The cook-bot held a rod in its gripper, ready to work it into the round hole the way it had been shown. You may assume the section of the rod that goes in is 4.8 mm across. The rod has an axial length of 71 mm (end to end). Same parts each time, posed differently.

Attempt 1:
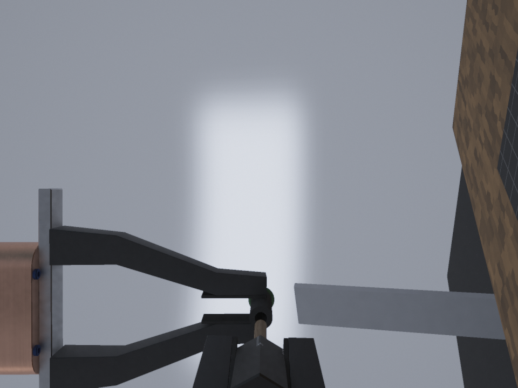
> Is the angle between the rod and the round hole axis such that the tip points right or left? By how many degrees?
0°

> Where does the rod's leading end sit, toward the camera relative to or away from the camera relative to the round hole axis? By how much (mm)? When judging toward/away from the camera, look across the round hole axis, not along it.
0.0 mm

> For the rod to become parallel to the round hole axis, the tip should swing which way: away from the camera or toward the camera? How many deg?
0°

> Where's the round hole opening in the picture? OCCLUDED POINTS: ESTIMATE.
(260, 318)

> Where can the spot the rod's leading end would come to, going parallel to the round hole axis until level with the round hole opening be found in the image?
(260, 318)

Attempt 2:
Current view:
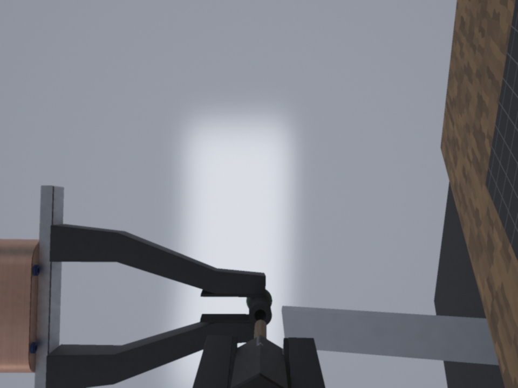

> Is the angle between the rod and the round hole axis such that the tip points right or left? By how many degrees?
right, 1°

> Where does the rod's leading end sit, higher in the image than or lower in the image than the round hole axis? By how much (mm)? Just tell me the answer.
lower, 1.3 mm

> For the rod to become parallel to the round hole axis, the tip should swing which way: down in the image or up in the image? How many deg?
down, 3°

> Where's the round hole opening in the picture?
(260, 315)

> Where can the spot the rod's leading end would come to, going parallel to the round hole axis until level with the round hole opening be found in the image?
(260, 318)

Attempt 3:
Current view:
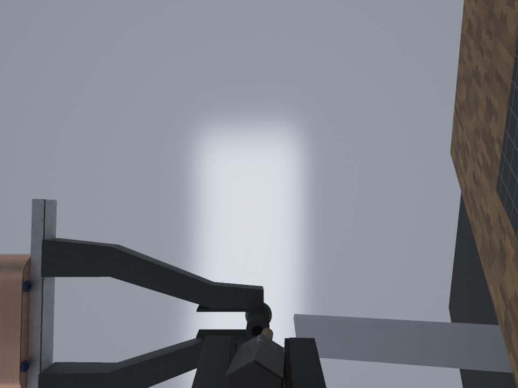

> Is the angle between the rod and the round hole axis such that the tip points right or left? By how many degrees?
right, 3°

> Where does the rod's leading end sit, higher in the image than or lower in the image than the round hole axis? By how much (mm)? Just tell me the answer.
higher, 0.2 mm

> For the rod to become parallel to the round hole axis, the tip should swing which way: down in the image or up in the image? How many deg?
up, 1°

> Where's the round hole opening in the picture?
(257, 331)

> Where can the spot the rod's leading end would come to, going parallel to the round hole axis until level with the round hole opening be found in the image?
(267, 330)

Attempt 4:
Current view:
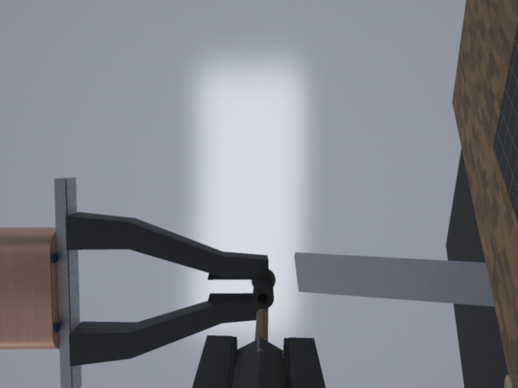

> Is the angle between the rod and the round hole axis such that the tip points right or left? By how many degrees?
right, 1°

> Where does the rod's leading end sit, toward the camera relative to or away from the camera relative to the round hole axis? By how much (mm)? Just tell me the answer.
toward, 2.3 mm

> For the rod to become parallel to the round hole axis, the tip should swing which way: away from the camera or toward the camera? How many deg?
away, 4°

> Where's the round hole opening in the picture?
(263, 298)

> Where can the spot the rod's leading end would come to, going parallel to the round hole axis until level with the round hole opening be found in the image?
(262, 293)

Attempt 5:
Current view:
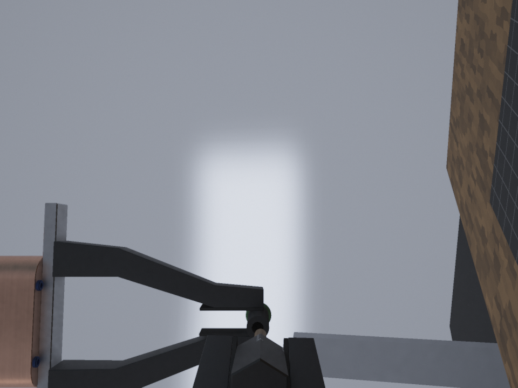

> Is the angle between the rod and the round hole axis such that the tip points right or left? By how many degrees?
0°

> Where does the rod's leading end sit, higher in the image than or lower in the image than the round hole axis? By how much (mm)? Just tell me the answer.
higher, 0.2 mm

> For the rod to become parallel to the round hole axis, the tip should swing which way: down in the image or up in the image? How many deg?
0°

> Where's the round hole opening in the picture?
(257, 327)

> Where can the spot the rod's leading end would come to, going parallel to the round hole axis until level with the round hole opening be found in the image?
(260, 327)

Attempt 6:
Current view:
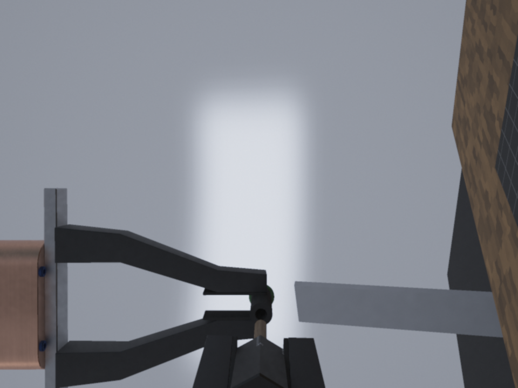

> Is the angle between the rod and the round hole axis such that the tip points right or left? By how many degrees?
0°

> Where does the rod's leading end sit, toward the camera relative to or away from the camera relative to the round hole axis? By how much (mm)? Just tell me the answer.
away, 0.1 mm

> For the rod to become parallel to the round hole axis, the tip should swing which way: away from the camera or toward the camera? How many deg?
0°

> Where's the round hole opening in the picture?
(261, 314)

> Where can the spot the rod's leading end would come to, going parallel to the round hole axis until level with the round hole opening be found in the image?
(261, 314)
